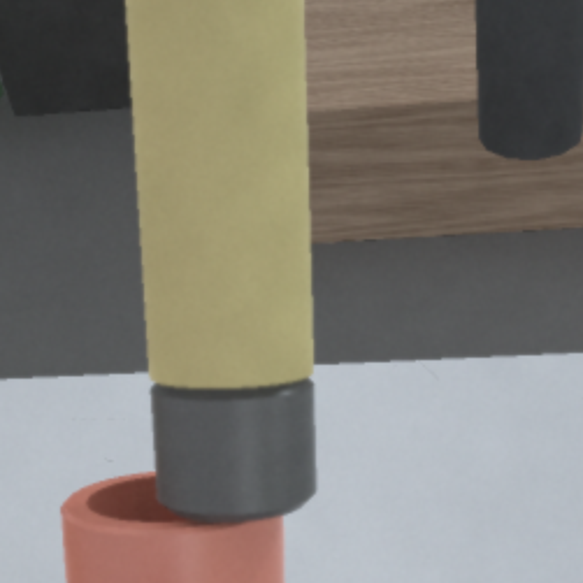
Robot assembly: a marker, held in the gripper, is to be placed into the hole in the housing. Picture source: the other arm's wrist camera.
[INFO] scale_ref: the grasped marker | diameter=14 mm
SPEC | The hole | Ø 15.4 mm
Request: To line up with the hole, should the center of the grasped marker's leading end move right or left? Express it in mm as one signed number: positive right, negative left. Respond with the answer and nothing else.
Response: -5.7
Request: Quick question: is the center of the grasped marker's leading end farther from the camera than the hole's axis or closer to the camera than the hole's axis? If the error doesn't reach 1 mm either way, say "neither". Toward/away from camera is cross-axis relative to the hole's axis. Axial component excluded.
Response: closer
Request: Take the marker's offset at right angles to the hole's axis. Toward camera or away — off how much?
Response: 3.8 mm toward the camera.
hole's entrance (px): (173,496)
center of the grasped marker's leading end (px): (238,502)
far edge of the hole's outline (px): (175,474)
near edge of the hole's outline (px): (172,522)
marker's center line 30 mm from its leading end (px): (222,150)
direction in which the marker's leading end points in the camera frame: [0.01, 0.98, 0.22]
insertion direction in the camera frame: [0.00, 0.97, 0.23]
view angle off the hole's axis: 74°
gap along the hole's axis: 0.3 mm
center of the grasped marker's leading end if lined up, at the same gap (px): (173,493)
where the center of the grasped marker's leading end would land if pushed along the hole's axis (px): (238,505)
